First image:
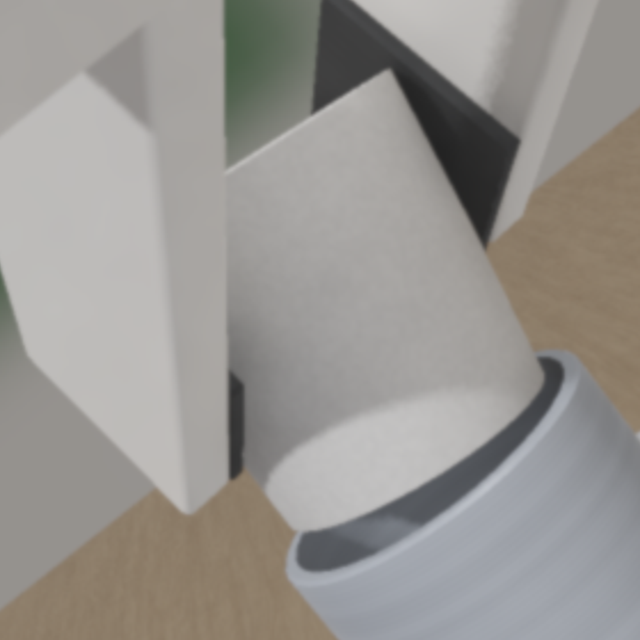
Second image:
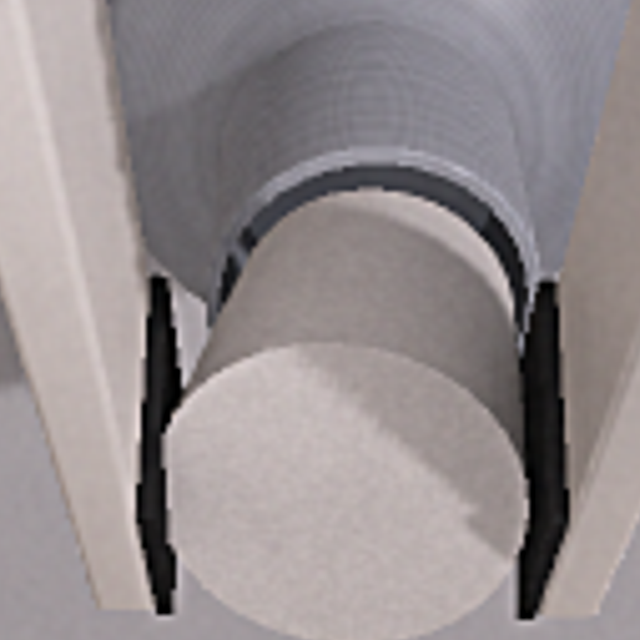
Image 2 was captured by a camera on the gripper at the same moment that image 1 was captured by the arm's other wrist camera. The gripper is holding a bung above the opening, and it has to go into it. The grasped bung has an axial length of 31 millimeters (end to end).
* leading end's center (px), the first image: (414, 447)
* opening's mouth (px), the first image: (425, 461)
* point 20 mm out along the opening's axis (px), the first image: (297, 298)
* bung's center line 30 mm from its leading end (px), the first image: (246, 177)
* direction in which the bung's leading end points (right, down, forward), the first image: [0.53, 0.84, 0.12]
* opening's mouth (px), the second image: (373, 308)
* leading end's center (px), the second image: (374, 317)
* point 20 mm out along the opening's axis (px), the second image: (377, 418)
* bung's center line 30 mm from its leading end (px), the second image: (340, 495)
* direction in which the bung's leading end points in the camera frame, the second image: [0.14, -0.65, 0.74]
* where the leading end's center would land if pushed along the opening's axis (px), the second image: (373, 308)
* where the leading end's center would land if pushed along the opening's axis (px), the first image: (425, 462)
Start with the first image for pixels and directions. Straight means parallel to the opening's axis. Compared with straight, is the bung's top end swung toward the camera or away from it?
The top end is swung away from the camera.
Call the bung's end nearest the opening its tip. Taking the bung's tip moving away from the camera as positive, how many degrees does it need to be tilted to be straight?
3°
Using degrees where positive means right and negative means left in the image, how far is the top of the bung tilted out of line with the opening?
6°
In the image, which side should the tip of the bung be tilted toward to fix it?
Right
